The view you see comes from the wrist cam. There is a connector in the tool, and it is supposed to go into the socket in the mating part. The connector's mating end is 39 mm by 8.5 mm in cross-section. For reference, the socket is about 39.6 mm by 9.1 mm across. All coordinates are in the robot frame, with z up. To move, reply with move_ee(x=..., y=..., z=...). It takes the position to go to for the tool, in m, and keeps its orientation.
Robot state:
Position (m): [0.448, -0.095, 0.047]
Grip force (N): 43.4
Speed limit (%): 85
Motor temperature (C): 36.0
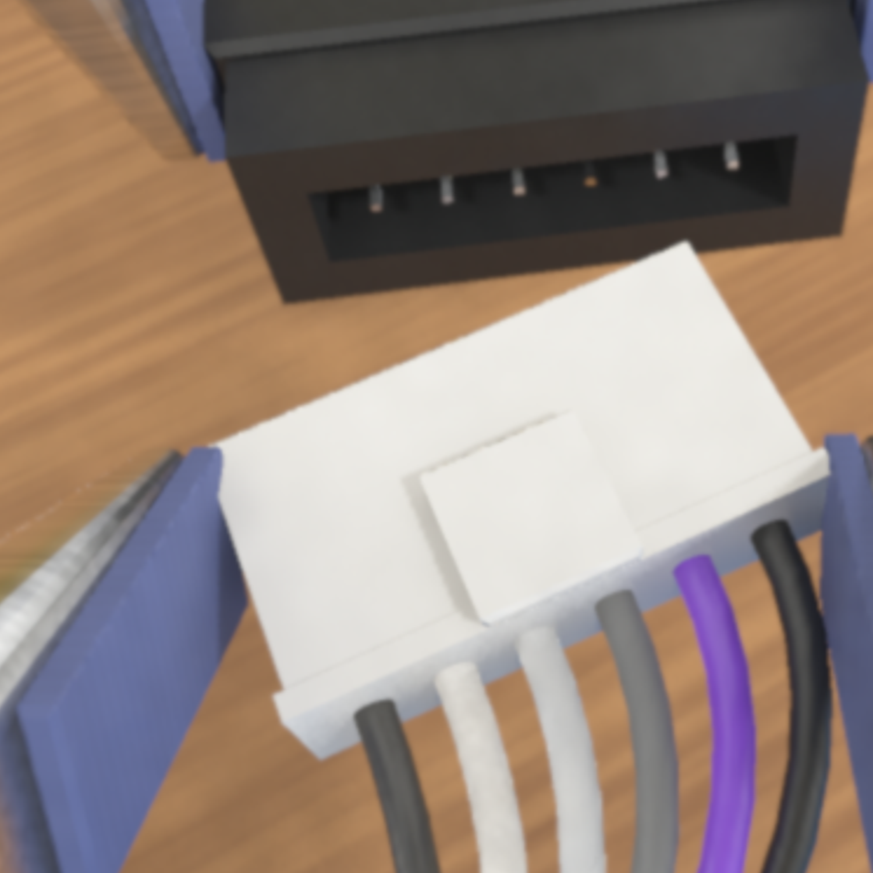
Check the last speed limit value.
85%
